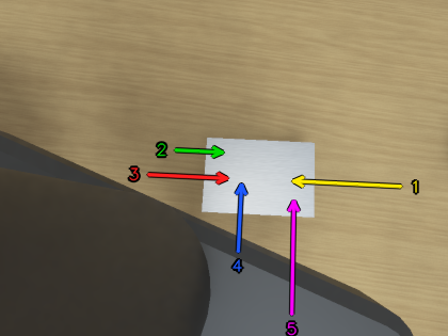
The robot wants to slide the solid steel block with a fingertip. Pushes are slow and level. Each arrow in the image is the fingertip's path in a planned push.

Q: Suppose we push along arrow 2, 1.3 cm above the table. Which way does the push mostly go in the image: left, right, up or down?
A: right

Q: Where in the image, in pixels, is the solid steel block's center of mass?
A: (258, 178)

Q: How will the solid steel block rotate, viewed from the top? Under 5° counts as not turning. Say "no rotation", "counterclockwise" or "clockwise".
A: clockwise
